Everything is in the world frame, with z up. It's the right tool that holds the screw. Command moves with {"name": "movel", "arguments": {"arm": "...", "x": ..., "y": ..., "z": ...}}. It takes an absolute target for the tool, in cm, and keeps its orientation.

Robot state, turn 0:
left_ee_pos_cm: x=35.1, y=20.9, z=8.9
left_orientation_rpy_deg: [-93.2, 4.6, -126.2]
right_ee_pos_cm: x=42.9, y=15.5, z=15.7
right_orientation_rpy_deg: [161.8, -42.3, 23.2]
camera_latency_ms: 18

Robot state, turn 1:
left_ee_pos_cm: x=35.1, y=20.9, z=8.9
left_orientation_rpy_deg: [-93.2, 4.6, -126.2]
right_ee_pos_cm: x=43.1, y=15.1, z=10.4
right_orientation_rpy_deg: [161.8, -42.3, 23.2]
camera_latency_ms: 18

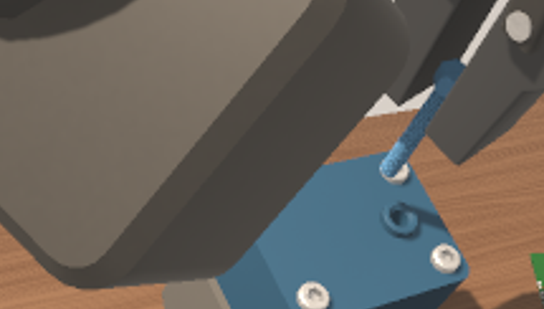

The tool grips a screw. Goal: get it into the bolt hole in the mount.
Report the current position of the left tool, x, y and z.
x=35.1, y=20.9, z=8.9
